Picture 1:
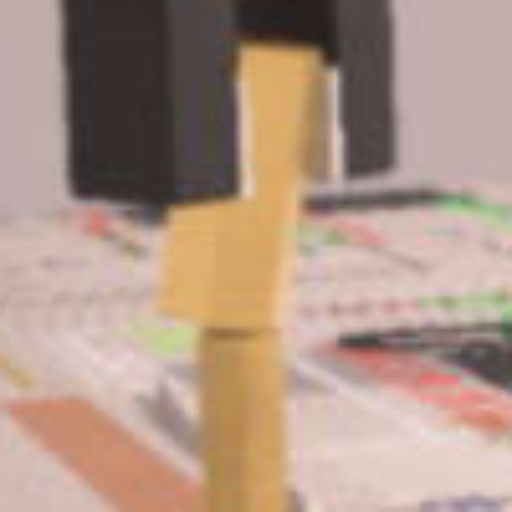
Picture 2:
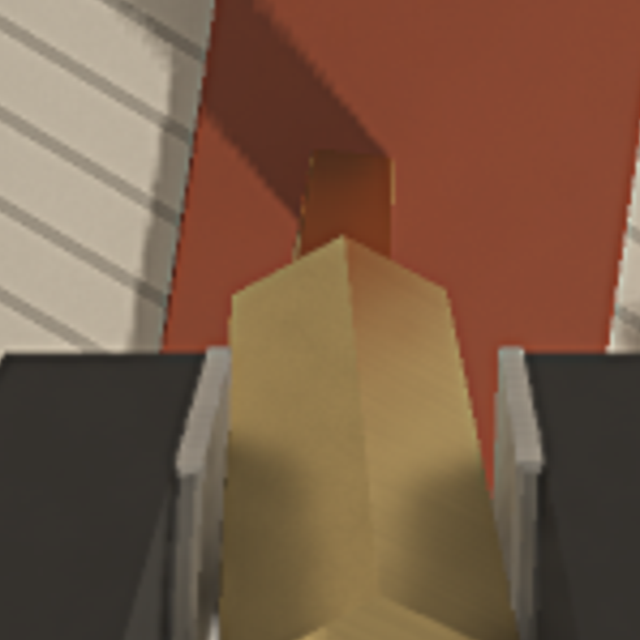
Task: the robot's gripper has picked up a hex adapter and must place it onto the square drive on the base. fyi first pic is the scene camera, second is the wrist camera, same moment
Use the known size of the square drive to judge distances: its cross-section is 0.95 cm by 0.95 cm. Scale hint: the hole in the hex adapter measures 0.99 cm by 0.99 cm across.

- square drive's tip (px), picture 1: [239, 331]
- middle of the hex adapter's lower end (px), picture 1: [220, 317]
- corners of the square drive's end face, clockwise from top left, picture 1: [194, 332], [242, 323], [284, 329], [236, 339]
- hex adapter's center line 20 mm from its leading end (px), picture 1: [238, 190]
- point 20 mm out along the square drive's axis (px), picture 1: [234, 201]
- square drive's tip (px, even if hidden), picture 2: [326, 392]
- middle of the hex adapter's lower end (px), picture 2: [336, 347]
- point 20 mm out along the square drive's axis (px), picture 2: [314, 513]
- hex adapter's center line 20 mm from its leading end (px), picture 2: [348, 501]
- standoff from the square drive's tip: 1.6 mm
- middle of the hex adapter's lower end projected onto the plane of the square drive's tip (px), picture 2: [337, 339]
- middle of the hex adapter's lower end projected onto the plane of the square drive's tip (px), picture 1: [221, 328]
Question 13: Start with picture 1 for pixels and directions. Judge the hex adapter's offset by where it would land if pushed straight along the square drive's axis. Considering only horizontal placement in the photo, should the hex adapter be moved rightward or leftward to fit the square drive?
It should be moved rightward.
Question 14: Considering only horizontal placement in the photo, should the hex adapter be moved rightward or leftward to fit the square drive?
It should be moved rightward.
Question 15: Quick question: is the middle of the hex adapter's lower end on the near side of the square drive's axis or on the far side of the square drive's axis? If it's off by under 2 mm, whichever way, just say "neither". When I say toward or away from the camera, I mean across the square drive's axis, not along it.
far side
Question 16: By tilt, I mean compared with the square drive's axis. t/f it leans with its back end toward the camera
true
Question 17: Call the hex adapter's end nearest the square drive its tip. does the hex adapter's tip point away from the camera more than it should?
yes
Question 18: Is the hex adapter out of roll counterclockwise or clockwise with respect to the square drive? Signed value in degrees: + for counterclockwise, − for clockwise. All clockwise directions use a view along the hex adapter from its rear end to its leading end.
-25
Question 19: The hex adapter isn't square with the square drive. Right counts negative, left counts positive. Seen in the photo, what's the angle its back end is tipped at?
-9°
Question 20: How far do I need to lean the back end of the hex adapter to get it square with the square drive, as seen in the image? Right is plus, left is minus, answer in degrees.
-9°
